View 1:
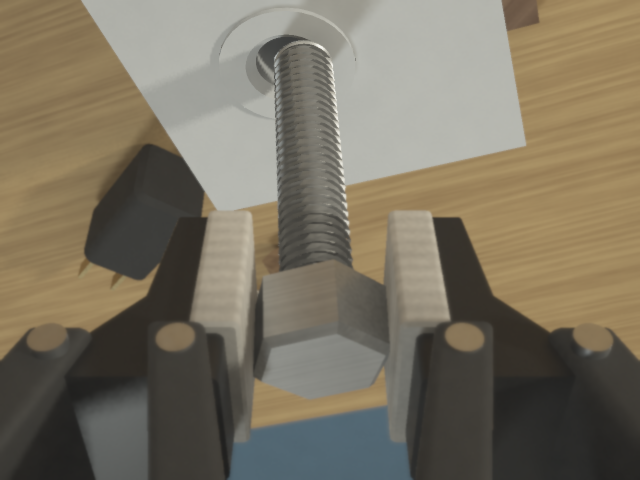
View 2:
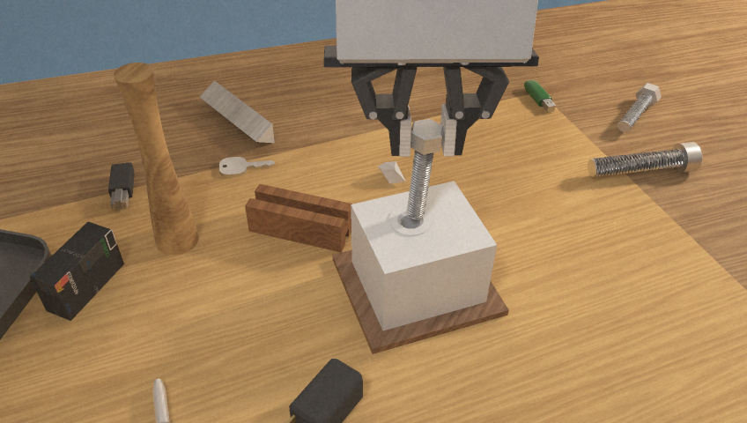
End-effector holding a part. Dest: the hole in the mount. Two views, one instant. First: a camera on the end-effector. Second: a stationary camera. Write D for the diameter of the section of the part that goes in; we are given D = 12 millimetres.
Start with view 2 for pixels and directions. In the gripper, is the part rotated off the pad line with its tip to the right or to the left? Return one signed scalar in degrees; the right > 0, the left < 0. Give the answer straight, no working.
-3

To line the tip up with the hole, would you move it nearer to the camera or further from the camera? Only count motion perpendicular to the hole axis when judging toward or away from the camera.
nearer

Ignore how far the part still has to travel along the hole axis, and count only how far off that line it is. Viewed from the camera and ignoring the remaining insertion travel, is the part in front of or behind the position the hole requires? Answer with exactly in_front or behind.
behind

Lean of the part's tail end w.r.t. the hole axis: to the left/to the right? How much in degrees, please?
3° right

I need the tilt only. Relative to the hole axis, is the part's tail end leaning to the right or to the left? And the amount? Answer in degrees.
3° right
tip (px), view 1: (303, 63)
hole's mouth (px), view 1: (287, 69)
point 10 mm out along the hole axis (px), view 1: (286, 102)
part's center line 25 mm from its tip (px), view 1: (308, 152)
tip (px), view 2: (415, 213)
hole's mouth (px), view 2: (410, 219)
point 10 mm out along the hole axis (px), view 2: (411, 208)
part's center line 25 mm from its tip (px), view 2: (419, 184)
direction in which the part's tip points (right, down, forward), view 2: [-0.06, 0.73, 0.68]
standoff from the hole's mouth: 2.4 mm
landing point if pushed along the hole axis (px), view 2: (415, 216)
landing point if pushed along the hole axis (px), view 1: (303, 55)

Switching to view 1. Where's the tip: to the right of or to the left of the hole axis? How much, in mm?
3.1 mm right
